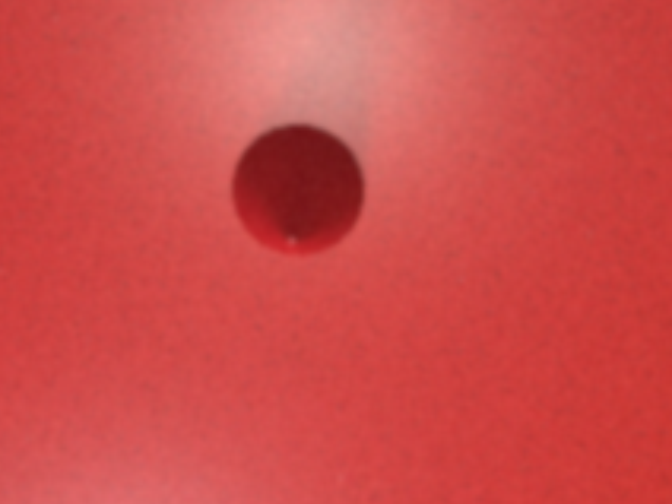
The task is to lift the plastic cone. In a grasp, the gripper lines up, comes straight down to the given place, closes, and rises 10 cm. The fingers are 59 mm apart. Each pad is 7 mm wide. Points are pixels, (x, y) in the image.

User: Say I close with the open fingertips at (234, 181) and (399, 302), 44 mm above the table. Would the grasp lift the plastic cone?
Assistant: Yes.
